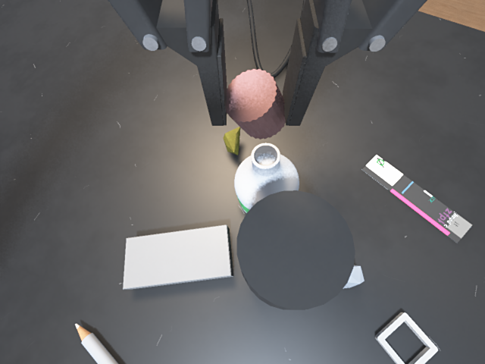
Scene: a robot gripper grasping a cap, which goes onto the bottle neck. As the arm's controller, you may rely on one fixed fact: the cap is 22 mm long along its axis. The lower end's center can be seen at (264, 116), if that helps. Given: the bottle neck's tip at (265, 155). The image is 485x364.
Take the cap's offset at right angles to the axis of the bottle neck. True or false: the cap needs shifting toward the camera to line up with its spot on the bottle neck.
True
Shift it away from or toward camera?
Toward
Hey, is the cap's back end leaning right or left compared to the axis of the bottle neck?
Left
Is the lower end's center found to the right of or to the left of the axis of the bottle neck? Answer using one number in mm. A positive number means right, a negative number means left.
-0.1
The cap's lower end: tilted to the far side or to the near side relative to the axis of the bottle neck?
Far side
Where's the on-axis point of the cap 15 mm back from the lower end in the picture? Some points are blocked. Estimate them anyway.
(254, 102)
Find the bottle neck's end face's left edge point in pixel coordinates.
(251, 156)
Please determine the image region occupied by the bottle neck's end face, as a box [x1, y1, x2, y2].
[251, 143, 279, 168]
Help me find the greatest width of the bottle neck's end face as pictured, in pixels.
28
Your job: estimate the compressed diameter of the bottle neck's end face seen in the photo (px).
25
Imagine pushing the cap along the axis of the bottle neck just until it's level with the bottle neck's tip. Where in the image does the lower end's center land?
(265, 153)
